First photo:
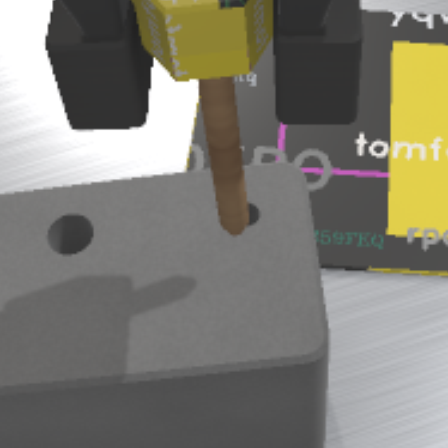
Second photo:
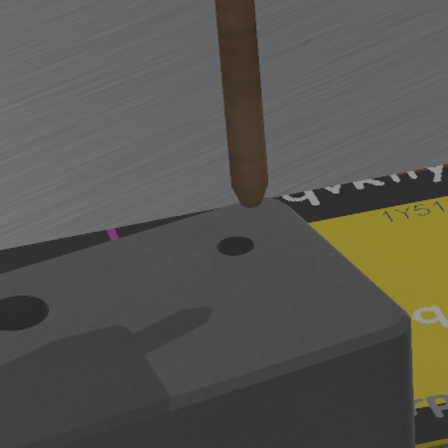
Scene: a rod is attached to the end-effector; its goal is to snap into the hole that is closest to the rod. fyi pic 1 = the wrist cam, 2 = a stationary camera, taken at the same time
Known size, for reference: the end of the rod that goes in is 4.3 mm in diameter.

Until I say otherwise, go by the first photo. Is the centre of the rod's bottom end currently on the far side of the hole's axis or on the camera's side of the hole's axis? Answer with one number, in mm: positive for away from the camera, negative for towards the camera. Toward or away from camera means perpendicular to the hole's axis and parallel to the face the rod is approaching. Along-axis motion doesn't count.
-9.5
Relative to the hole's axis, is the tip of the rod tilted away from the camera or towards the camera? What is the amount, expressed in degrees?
0 deg
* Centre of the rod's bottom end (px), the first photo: [235, 228]
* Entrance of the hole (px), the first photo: [245, 214]
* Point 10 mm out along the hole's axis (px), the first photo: [241, 179]
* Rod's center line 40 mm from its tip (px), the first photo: [210, 42]
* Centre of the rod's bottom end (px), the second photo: [251, 202]
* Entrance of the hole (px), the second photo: [235, 245]
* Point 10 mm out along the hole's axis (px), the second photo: [229, 173]
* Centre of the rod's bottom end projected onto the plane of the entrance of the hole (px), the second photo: [257, 284]
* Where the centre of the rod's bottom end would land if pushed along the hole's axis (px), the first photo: [240, 266]
